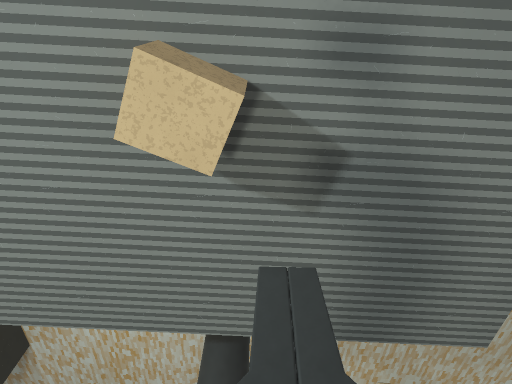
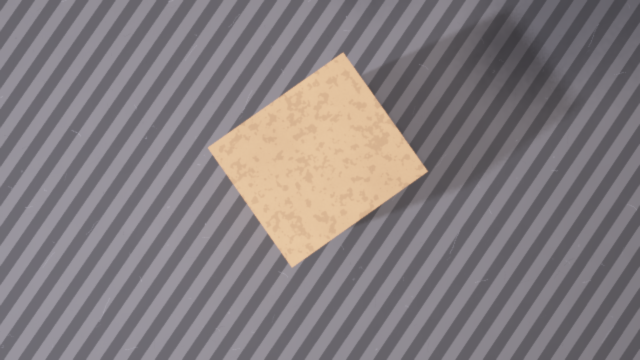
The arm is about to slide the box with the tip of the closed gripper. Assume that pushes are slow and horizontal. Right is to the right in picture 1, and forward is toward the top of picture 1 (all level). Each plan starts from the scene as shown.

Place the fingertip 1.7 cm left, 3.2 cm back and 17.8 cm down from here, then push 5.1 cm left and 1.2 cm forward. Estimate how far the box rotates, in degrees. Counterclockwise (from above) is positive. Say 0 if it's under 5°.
-28

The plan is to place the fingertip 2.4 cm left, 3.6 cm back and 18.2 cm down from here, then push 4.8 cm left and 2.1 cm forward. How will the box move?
It slides, and turns clockwise by about 30° (seen from above).

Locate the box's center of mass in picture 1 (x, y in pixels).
(184, 107)

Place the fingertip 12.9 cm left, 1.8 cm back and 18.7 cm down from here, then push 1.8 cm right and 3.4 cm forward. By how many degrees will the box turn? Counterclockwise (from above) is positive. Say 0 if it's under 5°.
-24

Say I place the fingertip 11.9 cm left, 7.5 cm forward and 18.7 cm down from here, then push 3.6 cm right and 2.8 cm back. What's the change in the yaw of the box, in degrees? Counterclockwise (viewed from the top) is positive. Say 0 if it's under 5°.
-21

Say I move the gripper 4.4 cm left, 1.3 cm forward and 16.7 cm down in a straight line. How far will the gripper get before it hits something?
About 15.1 cm

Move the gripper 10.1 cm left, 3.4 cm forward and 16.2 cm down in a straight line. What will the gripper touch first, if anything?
The box
